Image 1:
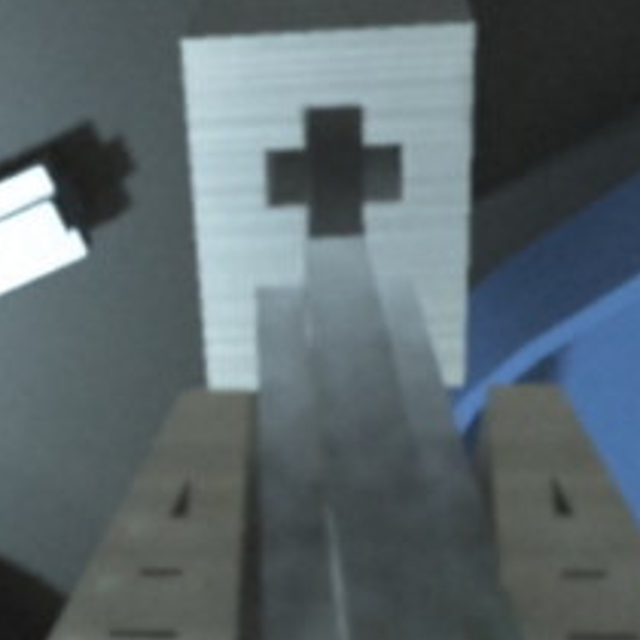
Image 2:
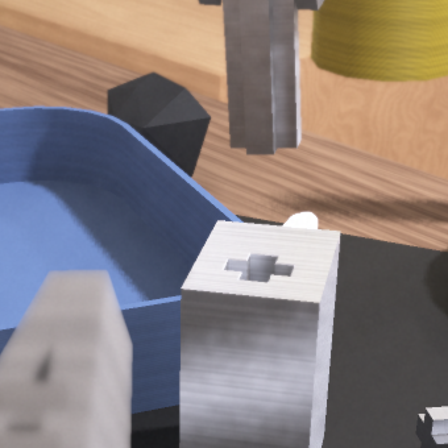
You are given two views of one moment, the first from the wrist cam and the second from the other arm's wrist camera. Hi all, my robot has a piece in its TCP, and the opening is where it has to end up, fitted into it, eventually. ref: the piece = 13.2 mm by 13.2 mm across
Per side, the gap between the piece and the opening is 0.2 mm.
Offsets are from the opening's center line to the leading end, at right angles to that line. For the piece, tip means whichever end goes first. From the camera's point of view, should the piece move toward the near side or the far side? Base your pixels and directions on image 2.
Toward the near side.

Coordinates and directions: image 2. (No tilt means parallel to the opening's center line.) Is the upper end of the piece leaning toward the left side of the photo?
Yes
